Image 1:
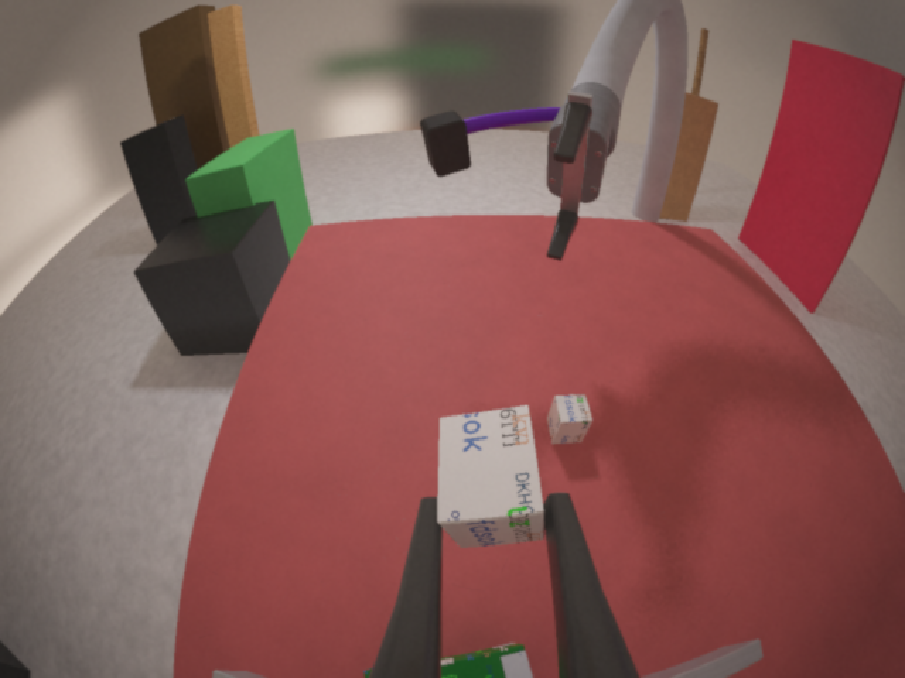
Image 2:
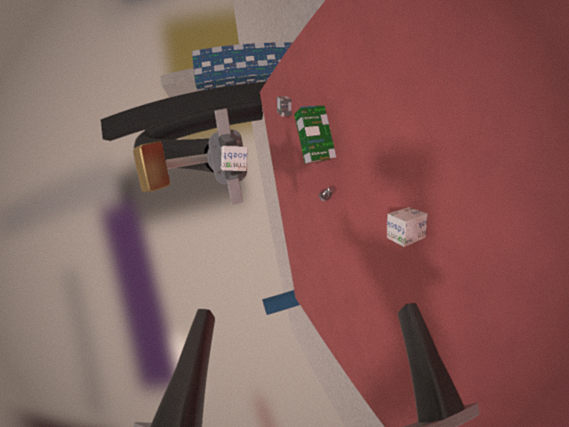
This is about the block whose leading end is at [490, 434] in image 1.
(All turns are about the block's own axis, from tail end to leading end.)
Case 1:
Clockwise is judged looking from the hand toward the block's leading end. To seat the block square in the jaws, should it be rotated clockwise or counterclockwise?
clockwise

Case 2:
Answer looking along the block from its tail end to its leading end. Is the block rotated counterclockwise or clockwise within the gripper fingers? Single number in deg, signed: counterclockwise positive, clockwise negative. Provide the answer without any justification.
13
